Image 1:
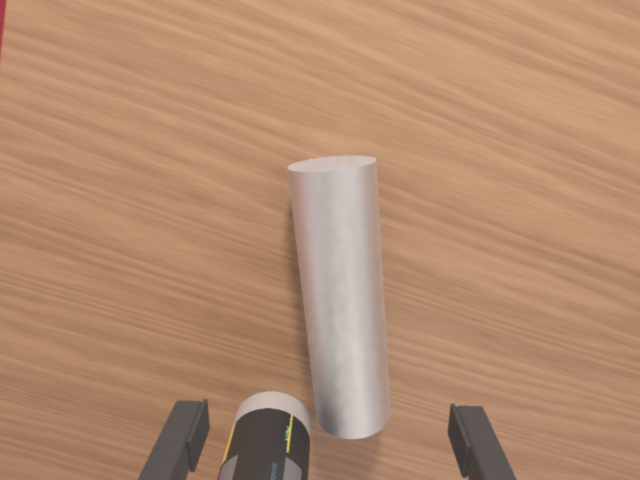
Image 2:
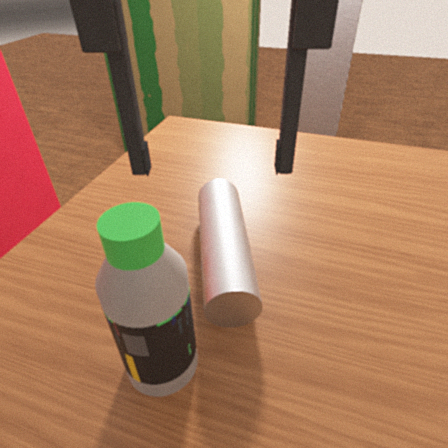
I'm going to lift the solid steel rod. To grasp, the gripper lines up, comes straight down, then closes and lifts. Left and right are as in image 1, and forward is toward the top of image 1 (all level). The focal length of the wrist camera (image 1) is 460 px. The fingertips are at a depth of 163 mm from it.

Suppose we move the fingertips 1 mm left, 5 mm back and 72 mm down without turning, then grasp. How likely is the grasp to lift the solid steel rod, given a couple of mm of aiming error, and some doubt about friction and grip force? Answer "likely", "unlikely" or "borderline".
borderline

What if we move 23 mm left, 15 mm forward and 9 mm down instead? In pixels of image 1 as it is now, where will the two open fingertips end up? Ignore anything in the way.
(149, 362) and (382, 365)

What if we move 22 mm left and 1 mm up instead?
(146, 413) and (385, 418)

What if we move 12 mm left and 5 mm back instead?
(176, 423) and (413, 428)

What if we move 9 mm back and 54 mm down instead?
(239, 351) and (419, 354)

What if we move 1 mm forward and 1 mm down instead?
(209, 409) and (448, 413)

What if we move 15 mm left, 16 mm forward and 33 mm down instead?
(189, 326) and (395, 329)

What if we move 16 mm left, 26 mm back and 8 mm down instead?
(178, 452) and (396, 456)
